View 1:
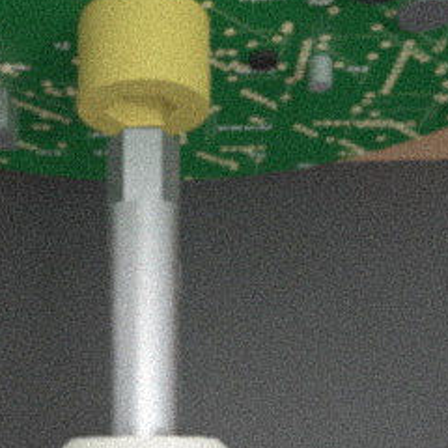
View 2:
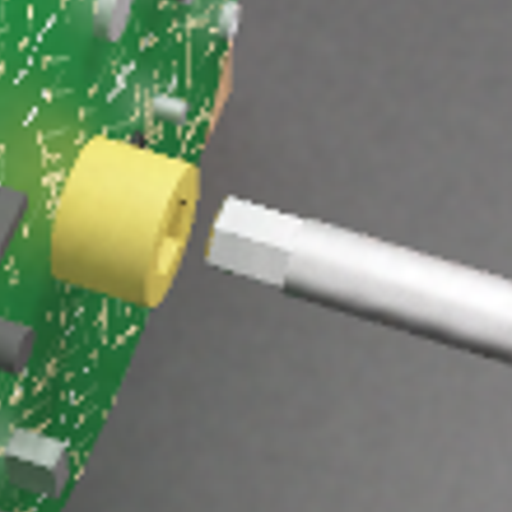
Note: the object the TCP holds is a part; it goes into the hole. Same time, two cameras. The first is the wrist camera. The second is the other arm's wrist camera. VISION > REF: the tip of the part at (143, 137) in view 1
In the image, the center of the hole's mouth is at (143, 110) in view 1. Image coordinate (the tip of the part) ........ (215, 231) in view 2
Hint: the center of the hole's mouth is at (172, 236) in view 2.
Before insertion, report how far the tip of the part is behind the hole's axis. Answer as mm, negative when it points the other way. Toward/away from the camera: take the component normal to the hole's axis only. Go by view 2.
-3.1
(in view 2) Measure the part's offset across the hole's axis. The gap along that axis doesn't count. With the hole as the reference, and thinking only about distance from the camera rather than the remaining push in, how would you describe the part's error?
Closer to the camera than the target
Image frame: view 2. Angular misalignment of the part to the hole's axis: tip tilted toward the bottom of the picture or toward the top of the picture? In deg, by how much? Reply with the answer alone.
0 deg
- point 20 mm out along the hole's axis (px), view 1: (142, 252)
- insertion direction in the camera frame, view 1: [0.01, -0.99, 0.11]
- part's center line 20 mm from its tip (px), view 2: (375, 281)
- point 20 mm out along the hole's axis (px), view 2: (328, 285)
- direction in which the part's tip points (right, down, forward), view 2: [-0.94, -0.31, 0.15]
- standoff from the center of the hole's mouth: 5.5 mm
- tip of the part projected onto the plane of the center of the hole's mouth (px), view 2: (172, 217)
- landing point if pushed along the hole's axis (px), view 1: (143, 98)
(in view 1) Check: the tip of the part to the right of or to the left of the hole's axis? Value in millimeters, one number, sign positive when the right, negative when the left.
-0.1
